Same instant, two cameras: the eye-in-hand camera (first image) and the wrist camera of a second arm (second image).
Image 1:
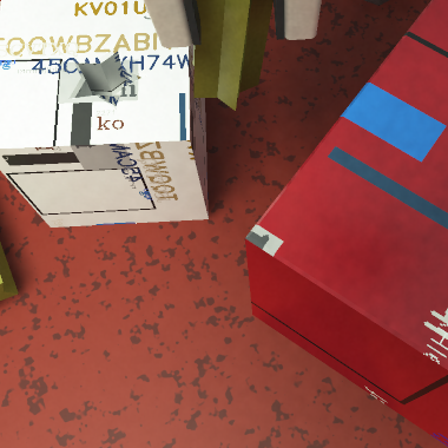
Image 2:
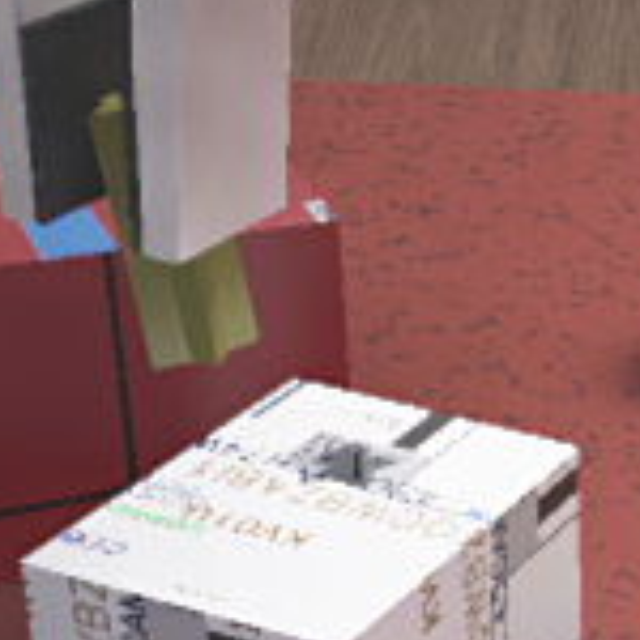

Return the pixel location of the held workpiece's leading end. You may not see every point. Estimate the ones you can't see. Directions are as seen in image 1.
(222, 82)
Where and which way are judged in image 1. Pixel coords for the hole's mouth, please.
(104, 76)
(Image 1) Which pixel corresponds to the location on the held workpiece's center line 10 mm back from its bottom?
(226, 44)
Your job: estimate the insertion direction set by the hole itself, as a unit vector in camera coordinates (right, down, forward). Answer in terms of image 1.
[-0.03, 0.33, 0.94]
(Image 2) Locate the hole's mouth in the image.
(341, 461)
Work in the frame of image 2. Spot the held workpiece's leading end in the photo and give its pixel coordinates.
(201, 348)
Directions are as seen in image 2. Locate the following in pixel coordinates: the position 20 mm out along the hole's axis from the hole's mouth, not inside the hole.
(331, 315)
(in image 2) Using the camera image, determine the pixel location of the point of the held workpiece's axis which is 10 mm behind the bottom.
(183, 276)
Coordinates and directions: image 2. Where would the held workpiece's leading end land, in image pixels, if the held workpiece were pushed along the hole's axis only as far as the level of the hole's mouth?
(205, 393)
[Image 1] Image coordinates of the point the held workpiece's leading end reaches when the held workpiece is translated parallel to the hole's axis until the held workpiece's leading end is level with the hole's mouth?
(225, 103)
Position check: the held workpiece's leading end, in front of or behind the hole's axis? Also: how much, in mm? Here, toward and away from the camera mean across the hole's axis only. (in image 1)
13 mm in front
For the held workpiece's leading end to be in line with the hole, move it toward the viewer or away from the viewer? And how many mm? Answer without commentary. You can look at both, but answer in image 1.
13 mm away
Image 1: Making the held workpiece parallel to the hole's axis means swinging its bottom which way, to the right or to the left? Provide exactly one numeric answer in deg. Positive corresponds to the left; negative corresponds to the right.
-8
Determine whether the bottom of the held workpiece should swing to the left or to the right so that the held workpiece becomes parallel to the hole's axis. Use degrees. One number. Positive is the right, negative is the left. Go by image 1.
+8
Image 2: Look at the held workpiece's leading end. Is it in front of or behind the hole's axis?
Behind
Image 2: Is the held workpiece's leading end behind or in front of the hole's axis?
Behind
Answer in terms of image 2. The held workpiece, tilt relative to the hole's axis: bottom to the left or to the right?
Right
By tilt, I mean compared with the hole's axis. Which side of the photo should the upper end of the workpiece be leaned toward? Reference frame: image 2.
The right.
